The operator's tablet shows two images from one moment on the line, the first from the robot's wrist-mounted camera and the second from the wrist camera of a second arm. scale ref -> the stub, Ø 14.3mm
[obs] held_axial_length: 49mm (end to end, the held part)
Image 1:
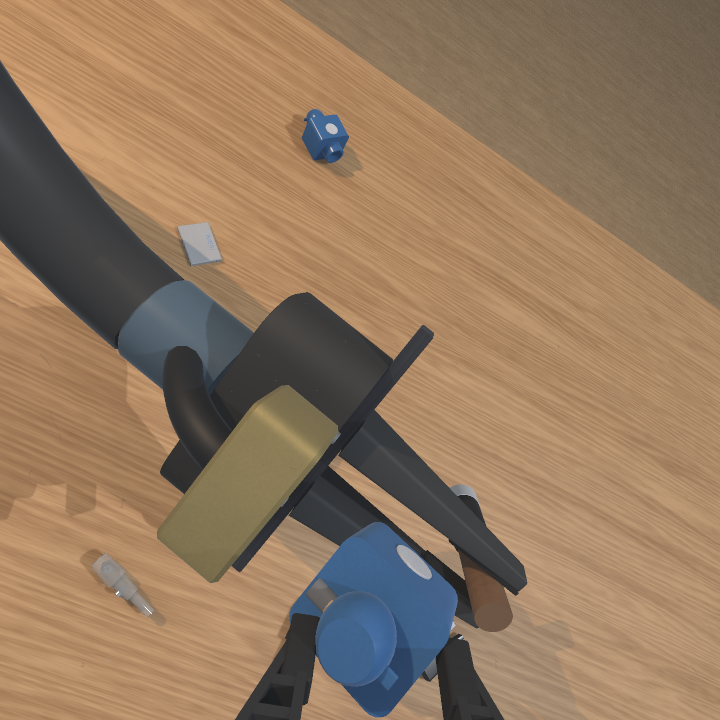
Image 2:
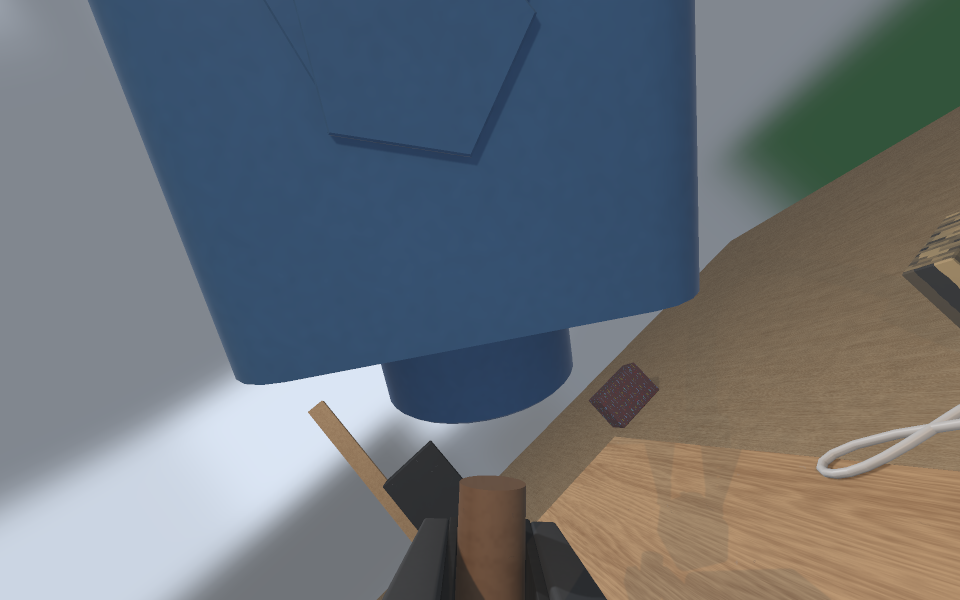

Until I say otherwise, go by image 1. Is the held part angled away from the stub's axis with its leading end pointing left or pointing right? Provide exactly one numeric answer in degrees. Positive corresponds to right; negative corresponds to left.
9
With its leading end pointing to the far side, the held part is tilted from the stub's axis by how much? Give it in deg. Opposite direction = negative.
30
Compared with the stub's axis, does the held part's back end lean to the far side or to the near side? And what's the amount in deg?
Near side, 30 degrees
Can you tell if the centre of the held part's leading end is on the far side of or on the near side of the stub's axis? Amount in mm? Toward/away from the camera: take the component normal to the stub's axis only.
Near side, 41.1 mm
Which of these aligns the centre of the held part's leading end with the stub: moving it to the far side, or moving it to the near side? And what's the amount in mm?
Far side, 41.1 mm
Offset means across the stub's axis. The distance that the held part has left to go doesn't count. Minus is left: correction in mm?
31.2 mm
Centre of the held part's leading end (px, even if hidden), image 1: (394, 584)
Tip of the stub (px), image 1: (493, 617)
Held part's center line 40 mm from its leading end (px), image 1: (358, 633)
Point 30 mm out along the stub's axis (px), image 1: (516, 696)
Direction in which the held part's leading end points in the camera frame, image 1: [0.27, 0.17, 0.95]
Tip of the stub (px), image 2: (492, 482)
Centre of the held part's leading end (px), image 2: (480, 372)
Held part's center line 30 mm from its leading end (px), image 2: (414, 32)
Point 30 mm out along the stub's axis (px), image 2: (496, 343)
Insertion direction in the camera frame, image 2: [-0.04, 0.98, -0.20]
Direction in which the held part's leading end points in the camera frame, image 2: [0.17, 0.94, 0.29]
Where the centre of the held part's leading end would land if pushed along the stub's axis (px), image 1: (392, 538)
